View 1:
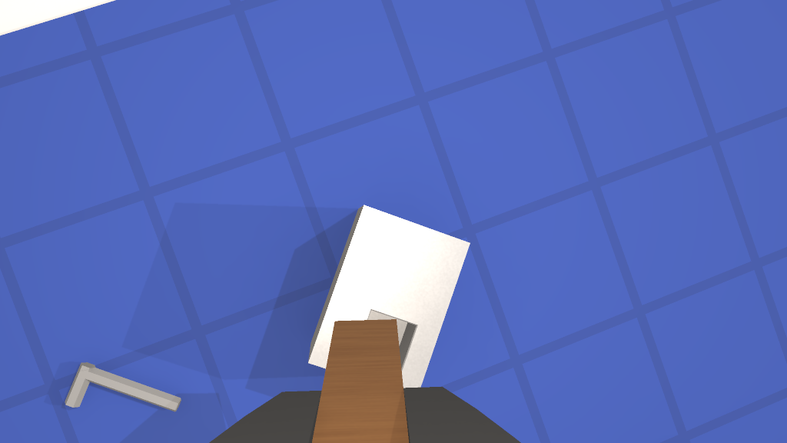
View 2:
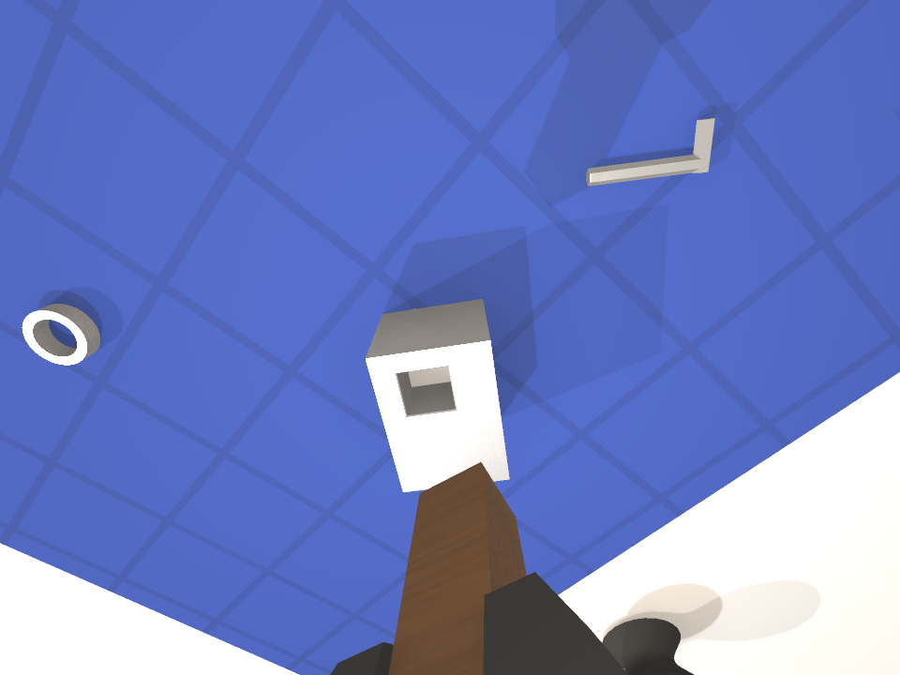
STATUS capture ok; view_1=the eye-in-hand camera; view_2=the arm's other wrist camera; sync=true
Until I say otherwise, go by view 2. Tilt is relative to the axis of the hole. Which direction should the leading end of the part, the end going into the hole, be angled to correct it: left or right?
left

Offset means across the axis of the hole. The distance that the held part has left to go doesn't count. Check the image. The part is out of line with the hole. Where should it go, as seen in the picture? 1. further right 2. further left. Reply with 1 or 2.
2

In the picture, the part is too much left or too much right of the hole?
Too much right

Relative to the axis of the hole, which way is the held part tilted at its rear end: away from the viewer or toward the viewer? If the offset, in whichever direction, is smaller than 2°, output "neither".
Toward

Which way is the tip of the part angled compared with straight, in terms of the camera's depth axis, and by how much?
Away from the camera, 12.4°

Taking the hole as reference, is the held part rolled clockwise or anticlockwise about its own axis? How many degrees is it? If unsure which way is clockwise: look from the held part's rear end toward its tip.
21.4° anticlockwise

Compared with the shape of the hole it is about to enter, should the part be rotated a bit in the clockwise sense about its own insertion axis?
Yes

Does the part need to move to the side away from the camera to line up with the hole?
No
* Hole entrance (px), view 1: (386, 340)
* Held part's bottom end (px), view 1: (366, 349)
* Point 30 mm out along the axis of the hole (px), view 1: (397, 362)
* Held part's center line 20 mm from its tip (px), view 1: (365, 388)
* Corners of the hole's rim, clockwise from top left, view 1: (371, 310), (416, 325), (400, 371), (355, 356)
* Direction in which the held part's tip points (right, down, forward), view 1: [-0.03, -0.19, 0.98]
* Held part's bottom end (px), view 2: (467, 505)
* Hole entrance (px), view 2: (426, 392)
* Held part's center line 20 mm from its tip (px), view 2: (469, 580)
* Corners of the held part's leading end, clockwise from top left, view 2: (419, 493), (481, 461), (515, 517), (455, 546)
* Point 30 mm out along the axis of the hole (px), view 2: (420, 463)
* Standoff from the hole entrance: 41 mm
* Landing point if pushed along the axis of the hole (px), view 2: (463, 395)
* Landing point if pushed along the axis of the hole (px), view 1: (357, 322)

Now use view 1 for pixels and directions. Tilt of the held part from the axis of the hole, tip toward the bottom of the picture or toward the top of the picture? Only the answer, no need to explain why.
Up

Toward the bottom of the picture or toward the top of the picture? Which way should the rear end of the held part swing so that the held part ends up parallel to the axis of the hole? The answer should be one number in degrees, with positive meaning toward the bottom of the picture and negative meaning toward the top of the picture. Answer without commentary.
-11.7
